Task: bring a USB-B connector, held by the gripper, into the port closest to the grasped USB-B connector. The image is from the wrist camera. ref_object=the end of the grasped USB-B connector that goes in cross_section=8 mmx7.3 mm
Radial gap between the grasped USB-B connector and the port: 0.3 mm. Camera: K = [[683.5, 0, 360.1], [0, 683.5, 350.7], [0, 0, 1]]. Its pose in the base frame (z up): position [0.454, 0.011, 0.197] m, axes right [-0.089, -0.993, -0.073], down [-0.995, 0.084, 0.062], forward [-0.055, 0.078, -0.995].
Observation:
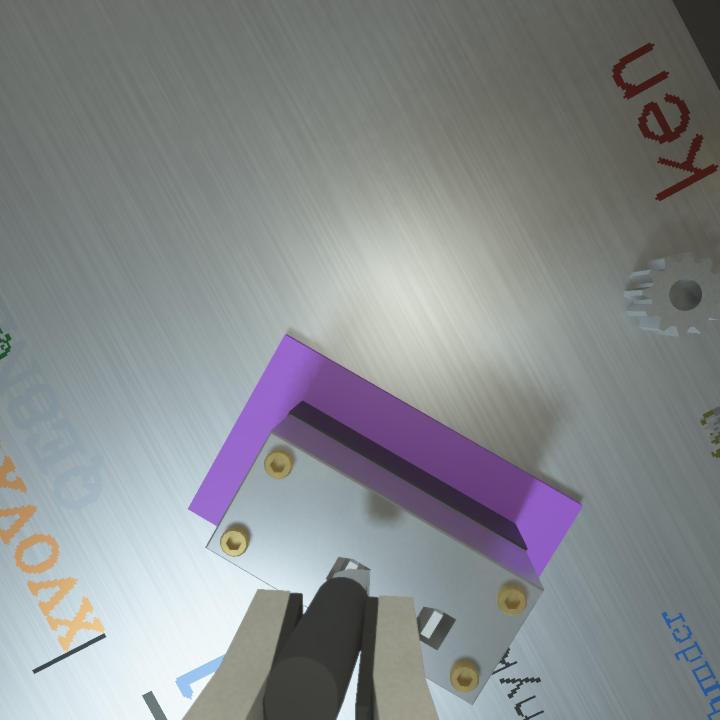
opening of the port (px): [346, 576]
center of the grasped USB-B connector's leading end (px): [352, 588]
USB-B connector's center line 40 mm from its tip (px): [311, 677]
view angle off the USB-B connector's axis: 20°
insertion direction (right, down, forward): [0.07, -0.06, 1.00]
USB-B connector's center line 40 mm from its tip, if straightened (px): [328, 699]
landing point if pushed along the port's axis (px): [358, 557]
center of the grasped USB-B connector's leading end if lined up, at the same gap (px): [339, 609]
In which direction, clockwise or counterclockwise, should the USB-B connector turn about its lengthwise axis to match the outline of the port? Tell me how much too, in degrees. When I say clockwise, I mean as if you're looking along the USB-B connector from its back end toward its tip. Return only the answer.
clockwise, 28°
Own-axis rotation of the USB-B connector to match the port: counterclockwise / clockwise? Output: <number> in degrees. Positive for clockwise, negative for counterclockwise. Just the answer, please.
+28
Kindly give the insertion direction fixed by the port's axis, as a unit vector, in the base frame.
[0.00, 0.00, -1.00]
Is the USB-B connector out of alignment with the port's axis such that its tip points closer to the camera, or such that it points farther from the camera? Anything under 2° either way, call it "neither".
farther
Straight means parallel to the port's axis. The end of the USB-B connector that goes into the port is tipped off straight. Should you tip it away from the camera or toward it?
toward
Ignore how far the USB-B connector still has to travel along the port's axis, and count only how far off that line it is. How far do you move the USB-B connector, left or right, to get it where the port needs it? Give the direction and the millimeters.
2 mm left
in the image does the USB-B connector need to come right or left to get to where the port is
left
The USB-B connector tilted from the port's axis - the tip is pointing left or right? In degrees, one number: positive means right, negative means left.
+5
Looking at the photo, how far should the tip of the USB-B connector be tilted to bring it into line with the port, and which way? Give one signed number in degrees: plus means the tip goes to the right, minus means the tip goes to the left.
-5°
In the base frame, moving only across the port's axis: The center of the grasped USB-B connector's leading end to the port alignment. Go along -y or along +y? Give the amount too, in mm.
+y, 3 mm
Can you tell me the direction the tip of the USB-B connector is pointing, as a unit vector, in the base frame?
[-0.08, -0.06, -0.99]
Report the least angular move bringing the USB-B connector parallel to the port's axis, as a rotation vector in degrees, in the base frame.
[3, -5, 0]
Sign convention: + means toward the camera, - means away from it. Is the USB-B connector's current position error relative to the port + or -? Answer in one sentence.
The error is +.
